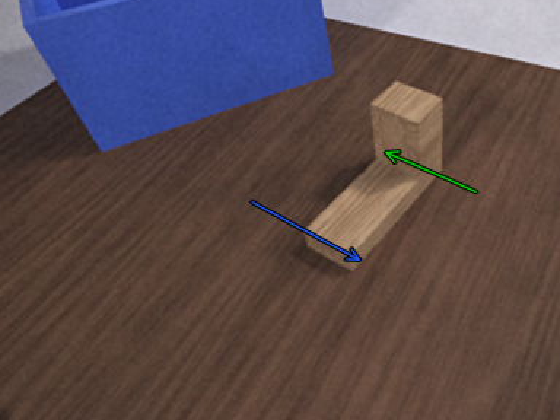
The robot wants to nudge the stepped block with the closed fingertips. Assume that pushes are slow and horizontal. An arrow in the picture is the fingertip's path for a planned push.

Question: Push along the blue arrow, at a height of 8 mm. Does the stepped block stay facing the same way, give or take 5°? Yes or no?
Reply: No
